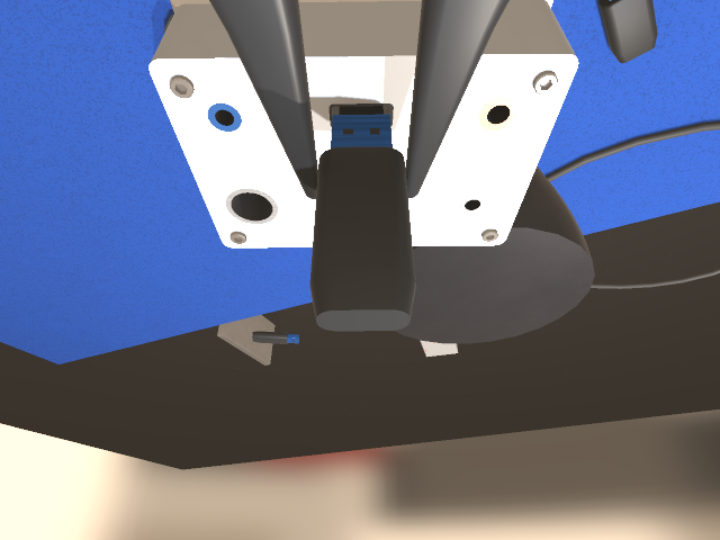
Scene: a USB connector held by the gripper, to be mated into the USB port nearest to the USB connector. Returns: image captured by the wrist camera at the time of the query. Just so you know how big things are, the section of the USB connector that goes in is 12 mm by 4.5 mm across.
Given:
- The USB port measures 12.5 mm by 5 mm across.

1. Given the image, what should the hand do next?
It's lined up and straight, so guide it straight in.
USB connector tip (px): (361, 123)
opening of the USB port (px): (361, 116)
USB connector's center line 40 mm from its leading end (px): (362, 281)
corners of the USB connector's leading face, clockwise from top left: (332, 114), (390, 113), (389, 131), (333, 132)
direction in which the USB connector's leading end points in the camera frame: [0.00, -0.82, 0.57]
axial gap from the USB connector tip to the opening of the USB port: 2.2 mm
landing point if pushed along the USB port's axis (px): (361, 116)
